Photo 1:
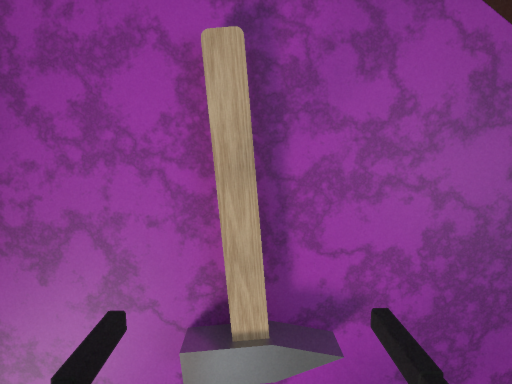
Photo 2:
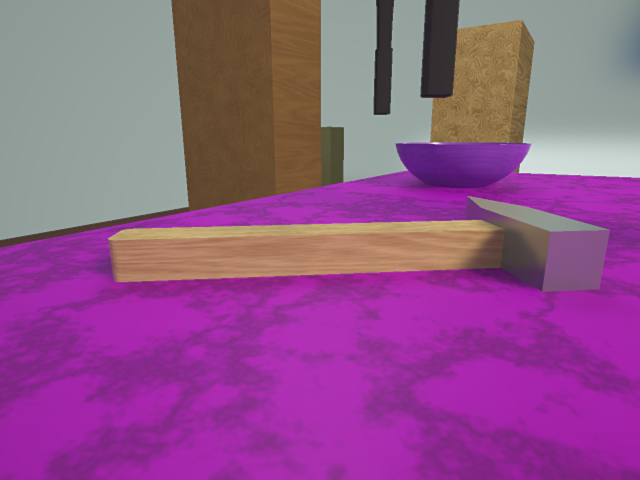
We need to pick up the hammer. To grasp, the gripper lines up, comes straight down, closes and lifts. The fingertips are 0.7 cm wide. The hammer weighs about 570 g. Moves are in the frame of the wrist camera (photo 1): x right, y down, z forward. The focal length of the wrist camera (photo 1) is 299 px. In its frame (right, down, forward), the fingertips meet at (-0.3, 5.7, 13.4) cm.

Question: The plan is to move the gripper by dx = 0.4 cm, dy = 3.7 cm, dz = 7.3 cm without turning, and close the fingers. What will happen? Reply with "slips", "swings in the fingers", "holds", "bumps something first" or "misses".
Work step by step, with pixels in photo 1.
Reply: Open fingertips: (178, 328) and (336, 326)
Their height above the table: 1.5 cm
Way in: clear.
The fingers overlap it by 0.6 cm from their tips.
Width at the pads: 2.7 cm
Once gripped, the pads press on it head-on.
Weight: about 570 g
Center of mass: (246, 335), 0.7 cm horizontally from the middle of where it's gripped
The pads can hold that.
Answer: holds

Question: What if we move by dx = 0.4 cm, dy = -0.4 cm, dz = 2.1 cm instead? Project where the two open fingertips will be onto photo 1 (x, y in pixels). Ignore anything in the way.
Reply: (152, 295) and (363, 293)
